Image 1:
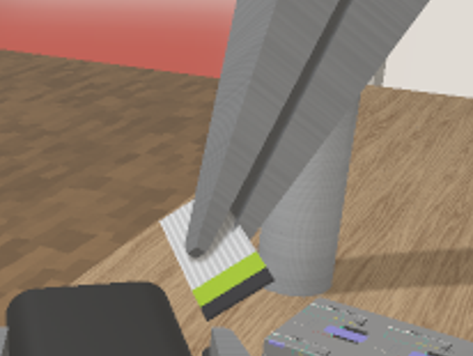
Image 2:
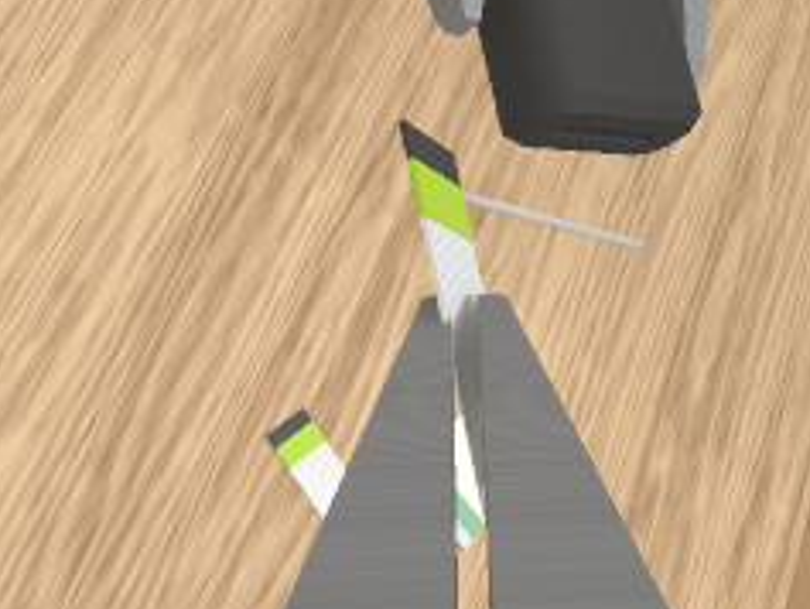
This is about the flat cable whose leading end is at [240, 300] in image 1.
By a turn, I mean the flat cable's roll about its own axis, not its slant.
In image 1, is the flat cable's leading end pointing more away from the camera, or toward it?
Toward

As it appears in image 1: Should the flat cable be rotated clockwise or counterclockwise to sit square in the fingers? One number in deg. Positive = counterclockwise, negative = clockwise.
21.7
